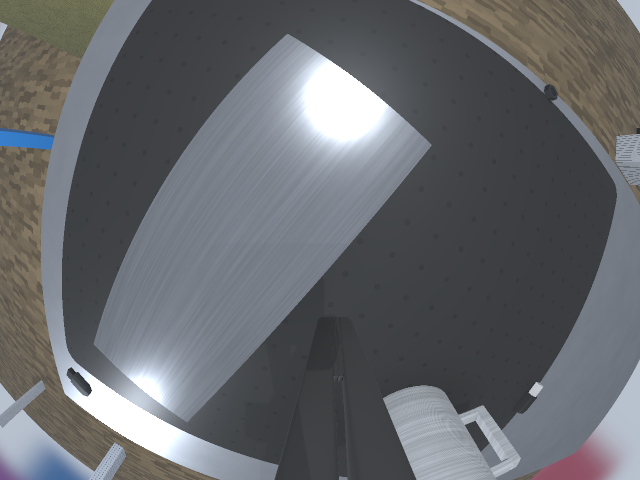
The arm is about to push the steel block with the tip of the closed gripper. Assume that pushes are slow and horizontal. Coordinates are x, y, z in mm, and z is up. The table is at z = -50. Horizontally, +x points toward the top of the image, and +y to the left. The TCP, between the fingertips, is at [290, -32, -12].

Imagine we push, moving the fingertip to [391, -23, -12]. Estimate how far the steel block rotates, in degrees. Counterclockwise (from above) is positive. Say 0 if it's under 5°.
26
